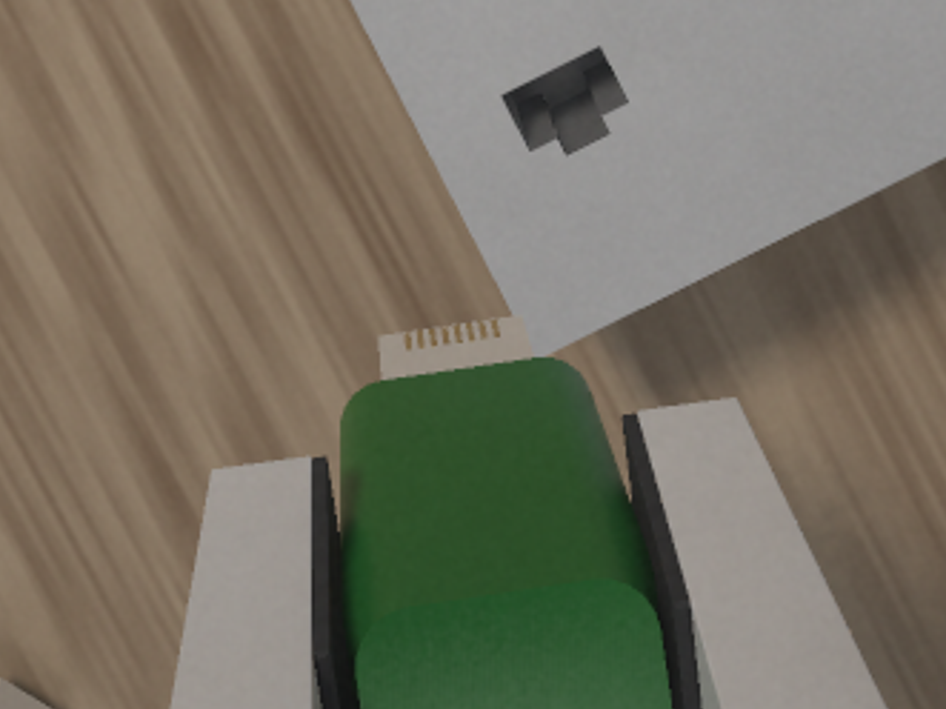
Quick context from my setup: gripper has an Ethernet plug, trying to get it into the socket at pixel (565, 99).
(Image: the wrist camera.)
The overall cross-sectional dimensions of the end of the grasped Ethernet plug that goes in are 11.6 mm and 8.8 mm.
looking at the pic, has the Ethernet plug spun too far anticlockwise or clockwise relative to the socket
clockwise

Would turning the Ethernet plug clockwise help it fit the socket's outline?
No.

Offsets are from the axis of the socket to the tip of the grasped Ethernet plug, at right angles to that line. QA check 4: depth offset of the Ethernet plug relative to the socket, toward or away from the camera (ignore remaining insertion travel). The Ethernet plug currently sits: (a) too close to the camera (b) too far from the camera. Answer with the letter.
b

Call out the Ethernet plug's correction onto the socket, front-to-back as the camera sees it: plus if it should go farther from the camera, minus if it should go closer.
-2 mm

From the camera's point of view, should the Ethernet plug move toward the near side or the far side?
Toward the near side.

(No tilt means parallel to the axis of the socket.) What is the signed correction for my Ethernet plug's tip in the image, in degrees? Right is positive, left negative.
2°

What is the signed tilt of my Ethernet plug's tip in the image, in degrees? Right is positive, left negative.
-2°

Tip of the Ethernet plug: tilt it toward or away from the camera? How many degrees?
Toward, 4°

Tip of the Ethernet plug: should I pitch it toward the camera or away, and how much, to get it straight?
Toward, 4°

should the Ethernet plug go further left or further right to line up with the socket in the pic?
further right

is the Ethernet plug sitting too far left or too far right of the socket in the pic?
too far left

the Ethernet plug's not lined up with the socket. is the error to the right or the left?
to the left
